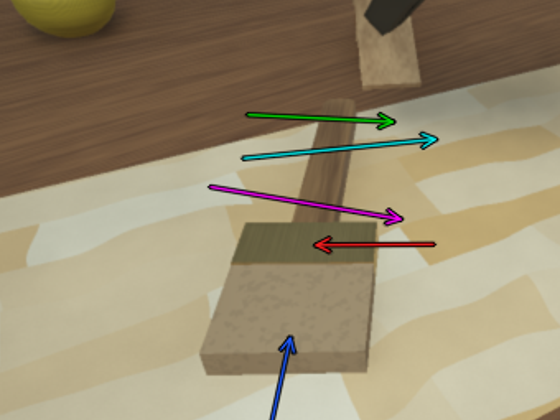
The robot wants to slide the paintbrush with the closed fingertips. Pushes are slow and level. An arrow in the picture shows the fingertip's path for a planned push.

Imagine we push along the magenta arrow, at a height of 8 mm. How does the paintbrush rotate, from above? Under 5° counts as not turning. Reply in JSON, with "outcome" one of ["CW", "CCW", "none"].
{"outcome": "CW"}
